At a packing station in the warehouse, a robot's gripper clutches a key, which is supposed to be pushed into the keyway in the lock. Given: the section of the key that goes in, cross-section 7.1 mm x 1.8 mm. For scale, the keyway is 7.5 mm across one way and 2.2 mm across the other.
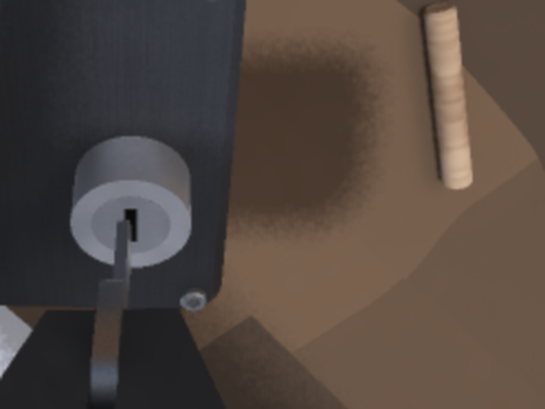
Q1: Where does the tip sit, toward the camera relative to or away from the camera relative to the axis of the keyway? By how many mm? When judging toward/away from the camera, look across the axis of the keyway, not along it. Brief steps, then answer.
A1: Tip at (124,231), keyway at (130,225)
Gap along the axis ≈ 6.8 mm
Pushed straight in, it lands at (126,201)
Its miss has a component of 23.6 px toward the camera
Scale that way ≈ 4.46 px/mm
Offset = 23.6 / 4.46 = 5.3 mm
Final answer: Toward, 5.3 mm
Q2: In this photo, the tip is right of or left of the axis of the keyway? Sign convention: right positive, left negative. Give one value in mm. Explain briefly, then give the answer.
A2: Tip at (124,231), keyway at (130,225)
Gap along the axis ≈ 6.8 mm
Pushed straight in, it lands at (126,201)
Its miss has a component of 5.5 px left
Scale that way ≈ 6.12 px/mm
Offset = 5.5 / 6.12 = 0.9 mm
Final answer: -0.9
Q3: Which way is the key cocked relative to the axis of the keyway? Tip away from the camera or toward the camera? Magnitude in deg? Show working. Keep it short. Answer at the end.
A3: Tip at (124,231)
30 mm back along its center line: (117,345)
If it were straight, that would be at (118,388)
The difference has a component of 36.7 px toward the camera
At about 4.75 px/mm, that's 36.7 / 4.75 = 7.7 mm
Its back end leans asin(7.7 / 30) = 15° that way, so its tip points away from the camera
Final answer: Away, 15 degrees
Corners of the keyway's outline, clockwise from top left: (124,208), (137,209), (137,241), (124,241)
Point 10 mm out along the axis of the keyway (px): (129,269)
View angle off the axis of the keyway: 44 degrees
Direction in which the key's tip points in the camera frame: [0.04, -0.45, 0.89]
